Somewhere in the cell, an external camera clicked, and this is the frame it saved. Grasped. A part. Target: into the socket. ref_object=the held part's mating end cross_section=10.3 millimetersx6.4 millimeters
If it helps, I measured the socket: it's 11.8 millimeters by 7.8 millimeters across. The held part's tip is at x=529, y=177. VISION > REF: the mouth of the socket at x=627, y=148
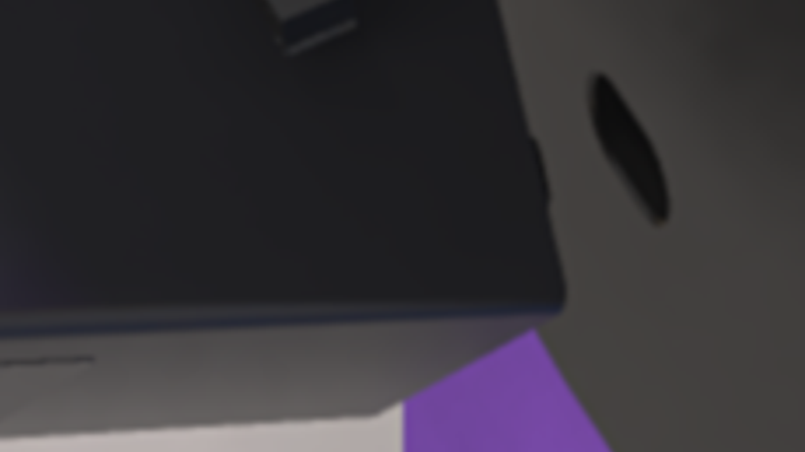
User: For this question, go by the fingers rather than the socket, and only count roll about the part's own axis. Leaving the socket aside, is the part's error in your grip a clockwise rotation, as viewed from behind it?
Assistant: Yes
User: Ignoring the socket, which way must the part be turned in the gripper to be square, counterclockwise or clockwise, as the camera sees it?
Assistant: It must be turned counterclockwise in the gripper.
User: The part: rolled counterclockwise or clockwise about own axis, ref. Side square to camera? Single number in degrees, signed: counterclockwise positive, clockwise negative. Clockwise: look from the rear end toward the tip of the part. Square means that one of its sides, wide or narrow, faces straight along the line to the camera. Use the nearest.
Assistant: 19
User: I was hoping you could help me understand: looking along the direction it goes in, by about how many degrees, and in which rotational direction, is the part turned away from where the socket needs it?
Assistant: 26° clockwise
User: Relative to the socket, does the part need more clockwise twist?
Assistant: No.
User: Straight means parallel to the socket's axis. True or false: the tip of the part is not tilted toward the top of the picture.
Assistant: True
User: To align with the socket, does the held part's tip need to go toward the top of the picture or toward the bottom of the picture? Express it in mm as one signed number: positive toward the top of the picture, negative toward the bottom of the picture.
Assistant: -0.3
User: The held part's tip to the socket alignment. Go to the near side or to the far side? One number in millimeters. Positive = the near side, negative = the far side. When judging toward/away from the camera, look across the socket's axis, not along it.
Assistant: -2.0
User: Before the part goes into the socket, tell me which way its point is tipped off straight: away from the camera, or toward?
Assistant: Away
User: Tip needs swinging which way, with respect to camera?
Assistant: Toward the camera.
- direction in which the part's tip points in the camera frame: [0.87, 0.00, 0.49]
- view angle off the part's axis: 53 degrees
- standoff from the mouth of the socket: 8.0 mm
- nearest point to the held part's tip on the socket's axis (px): x=522, y=185
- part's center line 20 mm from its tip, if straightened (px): x=261, y=273
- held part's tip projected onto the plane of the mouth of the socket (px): x=634, y=140
